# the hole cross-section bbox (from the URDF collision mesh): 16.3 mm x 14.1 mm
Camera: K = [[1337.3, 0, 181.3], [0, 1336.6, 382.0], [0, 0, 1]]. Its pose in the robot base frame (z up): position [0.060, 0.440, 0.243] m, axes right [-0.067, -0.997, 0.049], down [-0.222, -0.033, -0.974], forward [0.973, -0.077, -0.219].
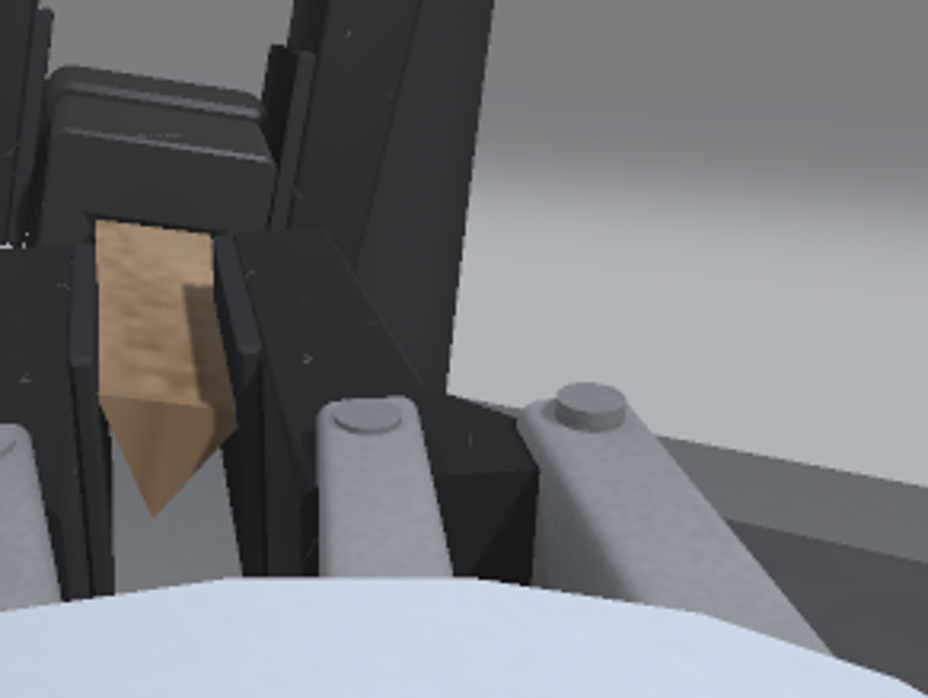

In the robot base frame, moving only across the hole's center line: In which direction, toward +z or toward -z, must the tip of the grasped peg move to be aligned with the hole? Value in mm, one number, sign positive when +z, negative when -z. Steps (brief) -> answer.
Move to the right ≈ -0.1 mm, along [-0.03, -0.99, 0.13]
Move further from the camera ≈ 0.8 mm, along [0.22, -0.14, -0.97]
z: -0.1 × 0.13 + 0.8 × -0.97 = -0.8 mm
Answer: -0.8
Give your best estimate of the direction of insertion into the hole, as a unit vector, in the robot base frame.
[0.98, 0.00, 0.22]
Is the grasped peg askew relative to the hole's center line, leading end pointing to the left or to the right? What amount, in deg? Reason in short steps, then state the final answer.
Leading end at (148, 258)
30 mm back along its center line: (159, 367)
If it were straight, that would be at (158, 368)
The difference has a component of 0.5 px to the right
At about 10.47 px/mm, that's 0.5 / 10.47 = 0.0 mm
Its rear end leans asin(0.0 / 30) = 0° that way
Answer: 0°
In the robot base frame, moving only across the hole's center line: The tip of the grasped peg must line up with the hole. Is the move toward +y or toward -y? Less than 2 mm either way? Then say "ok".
ok
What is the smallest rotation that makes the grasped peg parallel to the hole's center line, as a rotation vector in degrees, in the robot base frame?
[0, 0, 0]
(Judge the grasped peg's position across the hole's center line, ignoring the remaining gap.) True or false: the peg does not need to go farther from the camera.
False
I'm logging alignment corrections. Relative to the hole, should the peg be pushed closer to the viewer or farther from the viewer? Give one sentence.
It should be pushed farther from the viewer.
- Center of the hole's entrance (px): (147, 262)
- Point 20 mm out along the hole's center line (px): (154, 330)
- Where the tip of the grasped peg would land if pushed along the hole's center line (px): (148, 255)
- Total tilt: 0°
